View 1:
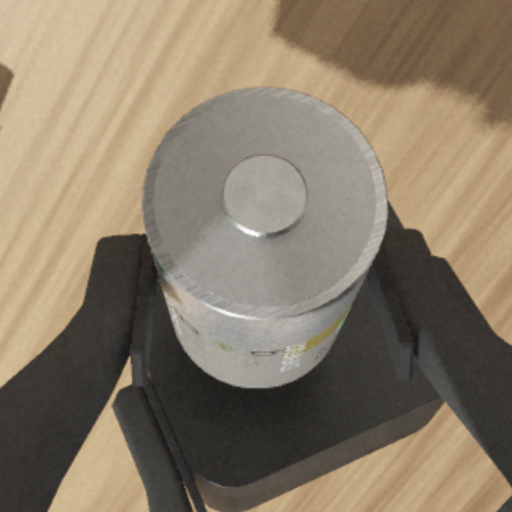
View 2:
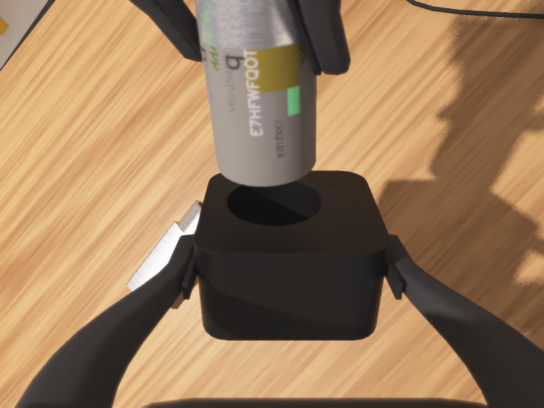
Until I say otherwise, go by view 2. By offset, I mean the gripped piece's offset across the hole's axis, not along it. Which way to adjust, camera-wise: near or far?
Far.
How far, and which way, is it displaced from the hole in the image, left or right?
2.0 mm left
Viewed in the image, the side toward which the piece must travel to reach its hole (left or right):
Right
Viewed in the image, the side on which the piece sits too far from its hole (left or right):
Left
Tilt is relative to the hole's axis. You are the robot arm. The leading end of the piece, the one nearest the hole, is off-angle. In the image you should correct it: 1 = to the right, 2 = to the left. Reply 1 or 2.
2
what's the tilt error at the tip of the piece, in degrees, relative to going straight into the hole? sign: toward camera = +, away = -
-6°
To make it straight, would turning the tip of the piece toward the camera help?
Yes
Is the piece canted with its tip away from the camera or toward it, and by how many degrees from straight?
Tip away from the camera, 6°
